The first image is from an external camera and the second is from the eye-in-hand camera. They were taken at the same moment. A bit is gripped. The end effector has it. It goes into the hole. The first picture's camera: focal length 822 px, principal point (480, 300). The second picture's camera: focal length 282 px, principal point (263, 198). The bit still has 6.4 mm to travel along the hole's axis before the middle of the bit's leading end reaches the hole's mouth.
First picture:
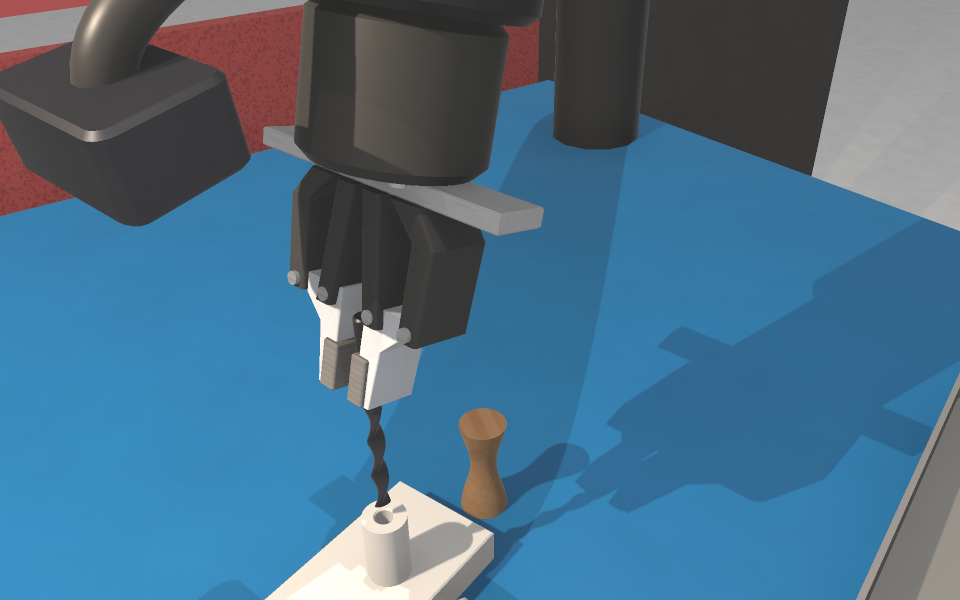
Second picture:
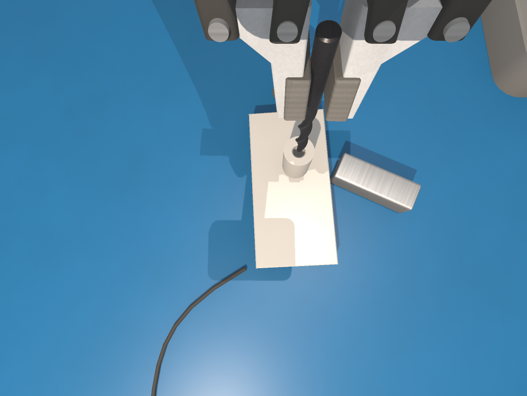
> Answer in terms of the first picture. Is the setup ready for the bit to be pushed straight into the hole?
Yes. It's lined up and straight, so push it straight in.

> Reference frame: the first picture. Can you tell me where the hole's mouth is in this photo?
(384, 516)

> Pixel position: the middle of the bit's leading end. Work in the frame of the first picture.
(382, 503)

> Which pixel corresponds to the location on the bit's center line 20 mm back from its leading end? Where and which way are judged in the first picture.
(378, 462)

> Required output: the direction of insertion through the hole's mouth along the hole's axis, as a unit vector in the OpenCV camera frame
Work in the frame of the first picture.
[0.02, 0.85, 0.53]

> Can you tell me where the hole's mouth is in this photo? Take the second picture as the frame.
(299, 150)

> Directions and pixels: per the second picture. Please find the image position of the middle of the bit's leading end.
(300, 146)

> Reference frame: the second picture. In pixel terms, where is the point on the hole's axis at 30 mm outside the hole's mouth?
(304, 128)

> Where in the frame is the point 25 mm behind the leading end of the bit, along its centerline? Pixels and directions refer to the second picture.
(304, 126)

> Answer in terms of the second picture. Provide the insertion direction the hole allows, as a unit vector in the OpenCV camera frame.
[0.04, 0.17, 0.98]

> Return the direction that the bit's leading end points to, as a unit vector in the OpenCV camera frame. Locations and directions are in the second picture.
[0.04, 0.17, 0.98]

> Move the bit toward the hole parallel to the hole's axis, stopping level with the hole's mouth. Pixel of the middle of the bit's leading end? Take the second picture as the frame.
(299, 150)

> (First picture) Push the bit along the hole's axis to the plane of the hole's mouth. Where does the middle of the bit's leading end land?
(384, 515)
